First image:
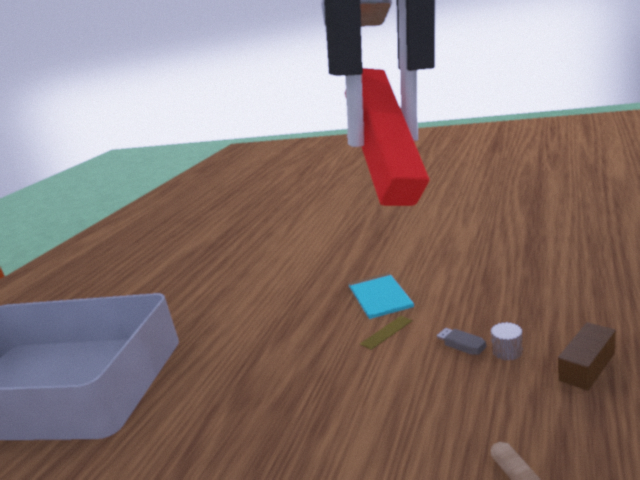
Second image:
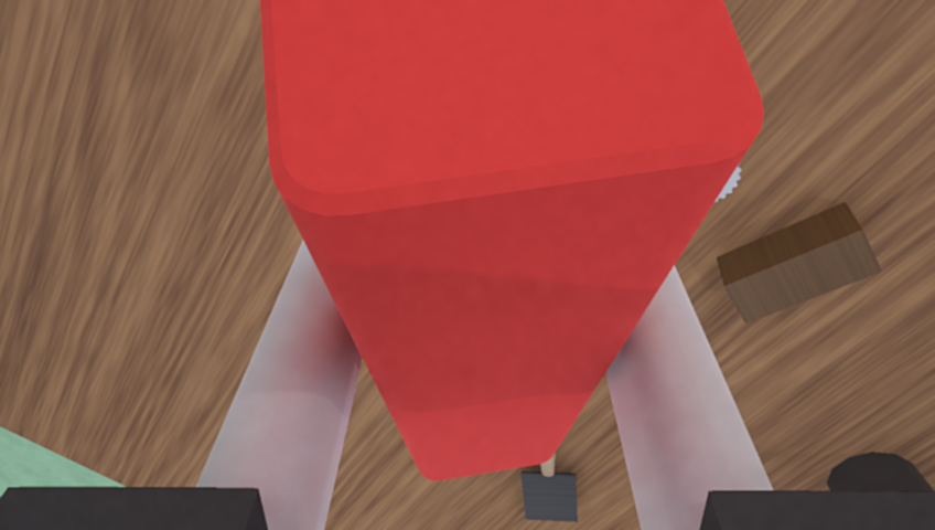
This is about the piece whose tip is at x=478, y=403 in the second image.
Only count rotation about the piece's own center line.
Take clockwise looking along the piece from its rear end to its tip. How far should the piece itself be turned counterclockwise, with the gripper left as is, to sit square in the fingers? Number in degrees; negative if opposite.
-9
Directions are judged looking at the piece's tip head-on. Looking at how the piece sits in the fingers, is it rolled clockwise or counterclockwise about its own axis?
clockwise
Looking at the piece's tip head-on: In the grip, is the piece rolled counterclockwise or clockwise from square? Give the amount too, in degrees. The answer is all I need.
9° clockwise
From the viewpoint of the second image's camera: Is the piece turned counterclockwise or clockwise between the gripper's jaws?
counterclockwise
